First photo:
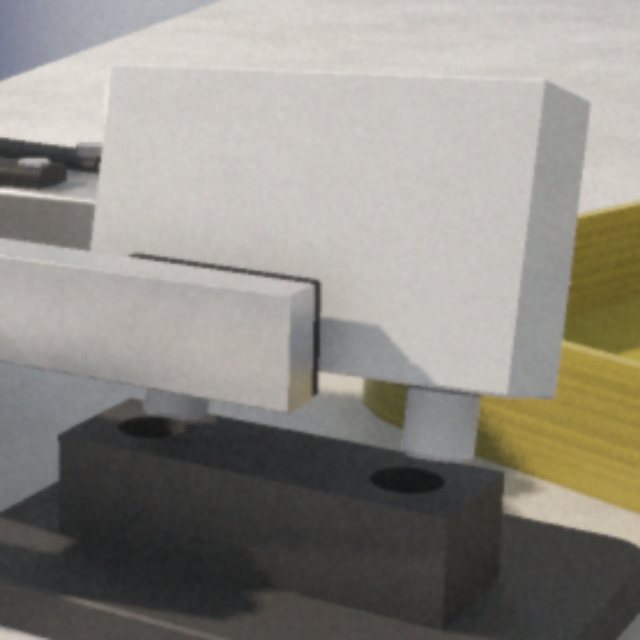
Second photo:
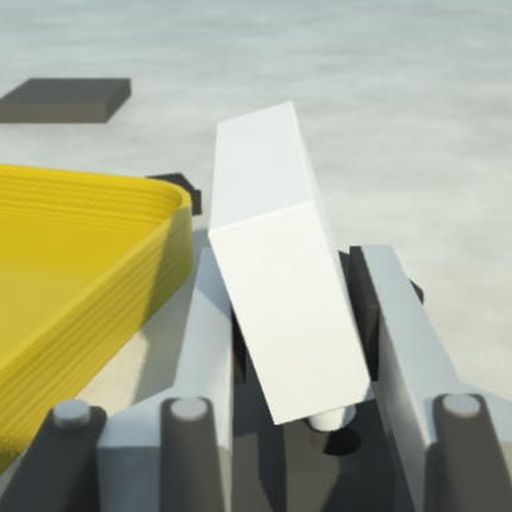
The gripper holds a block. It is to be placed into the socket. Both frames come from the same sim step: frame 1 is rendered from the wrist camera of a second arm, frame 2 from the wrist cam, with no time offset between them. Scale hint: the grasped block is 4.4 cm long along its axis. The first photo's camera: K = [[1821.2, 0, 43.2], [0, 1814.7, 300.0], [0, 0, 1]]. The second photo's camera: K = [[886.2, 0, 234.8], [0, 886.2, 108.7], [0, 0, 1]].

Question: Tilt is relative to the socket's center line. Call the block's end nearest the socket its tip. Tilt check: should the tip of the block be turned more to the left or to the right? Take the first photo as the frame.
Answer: right
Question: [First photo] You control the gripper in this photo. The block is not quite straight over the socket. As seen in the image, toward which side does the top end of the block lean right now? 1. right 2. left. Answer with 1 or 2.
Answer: 1
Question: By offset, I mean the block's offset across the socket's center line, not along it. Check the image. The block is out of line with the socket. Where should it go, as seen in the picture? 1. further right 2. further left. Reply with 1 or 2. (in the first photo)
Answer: 2
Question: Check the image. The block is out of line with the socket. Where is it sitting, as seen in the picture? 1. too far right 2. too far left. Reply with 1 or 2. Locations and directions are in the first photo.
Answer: 1
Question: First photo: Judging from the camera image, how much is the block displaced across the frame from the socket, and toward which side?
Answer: 3 mm toward the right
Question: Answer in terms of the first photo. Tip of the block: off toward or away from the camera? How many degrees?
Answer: Toward, 16°
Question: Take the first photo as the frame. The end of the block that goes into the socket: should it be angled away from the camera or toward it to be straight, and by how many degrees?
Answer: Away from the camera, 16°
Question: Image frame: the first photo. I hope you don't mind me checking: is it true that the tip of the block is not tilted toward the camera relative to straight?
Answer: No
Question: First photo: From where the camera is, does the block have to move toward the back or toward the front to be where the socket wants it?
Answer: back
